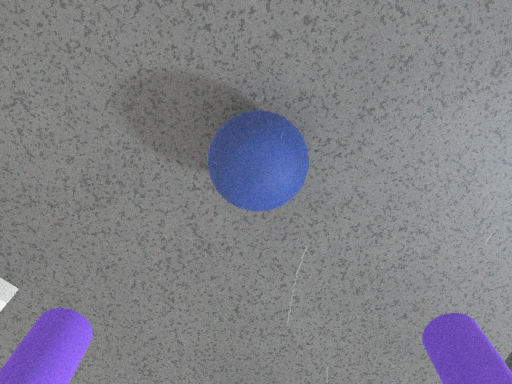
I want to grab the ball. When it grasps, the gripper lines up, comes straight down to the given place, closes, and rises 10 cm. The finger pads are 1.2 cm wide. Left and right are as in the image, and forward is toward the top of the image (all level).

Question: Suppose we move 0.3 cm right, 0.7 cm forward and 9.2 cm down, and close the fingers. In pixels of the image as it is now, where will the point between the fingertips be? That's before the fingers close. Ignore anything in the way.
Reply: (266, 161)

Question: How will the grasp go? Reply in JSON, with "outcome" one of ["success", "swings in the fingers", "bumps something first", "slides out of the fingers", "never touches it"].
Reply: {"outcome": "success"}
